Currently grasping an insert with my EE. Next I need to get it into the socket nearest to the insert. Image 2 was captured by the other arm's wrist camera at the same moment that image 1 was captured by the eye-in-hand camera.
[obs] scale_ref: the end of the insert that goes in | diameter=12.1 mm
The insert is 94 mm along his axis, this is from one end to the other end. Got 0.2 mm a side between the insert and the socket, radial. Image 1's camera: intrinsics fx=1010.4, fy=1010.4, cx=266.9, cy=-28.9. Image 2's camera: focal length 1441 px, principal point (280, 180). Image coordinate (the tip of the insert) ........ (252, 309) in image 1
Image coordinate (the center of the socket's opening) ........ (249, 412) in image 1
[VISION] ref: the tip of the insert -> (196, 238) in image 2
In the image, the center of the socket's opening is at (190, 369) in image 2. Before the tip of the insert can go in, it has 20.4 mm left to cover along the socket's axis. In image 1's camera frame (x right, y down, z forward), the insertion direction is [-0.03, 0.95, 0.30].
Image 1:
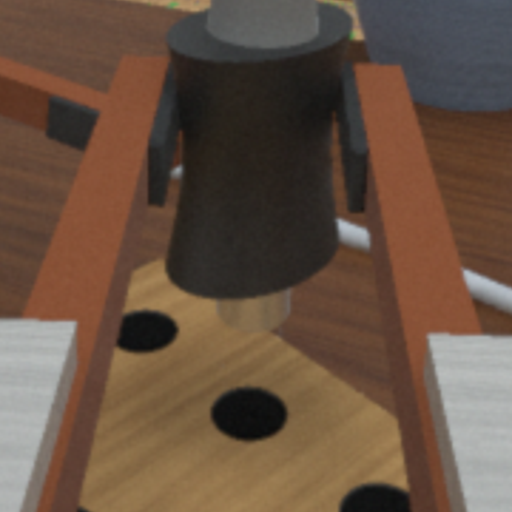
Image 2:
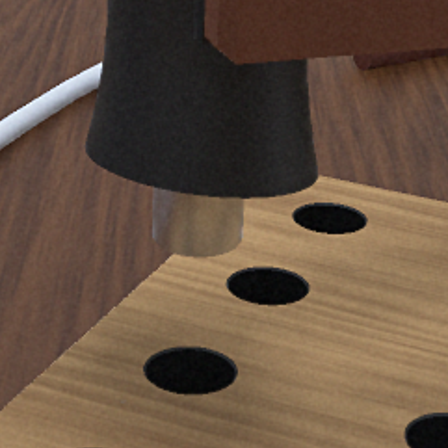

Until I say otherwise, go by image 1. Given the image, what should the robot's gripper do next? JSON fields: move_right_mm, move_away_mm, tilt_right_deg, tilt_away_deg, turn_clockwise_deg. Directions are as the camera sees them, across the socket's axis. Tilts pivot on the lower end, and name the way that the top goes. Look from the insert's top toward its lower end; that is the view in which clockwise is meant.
{"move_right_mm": 0.0, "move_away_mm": 0.0, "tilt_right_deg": 0, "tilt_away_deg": 0, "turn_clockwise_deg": 0}
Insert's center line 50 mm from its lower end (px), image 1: (263, 21)
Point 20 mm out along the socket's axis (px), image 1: (252, 311)
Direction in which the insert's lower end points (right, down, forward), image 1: [-0.03, 0.95, 0.30]
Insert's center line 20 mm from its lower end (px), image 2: (203, 97)
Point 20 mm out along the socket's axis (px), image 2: (196, 240)
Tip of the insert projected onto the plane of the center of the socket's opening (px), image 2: (190, 369)
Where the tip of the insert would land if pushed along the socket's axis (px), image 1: (249, 412)
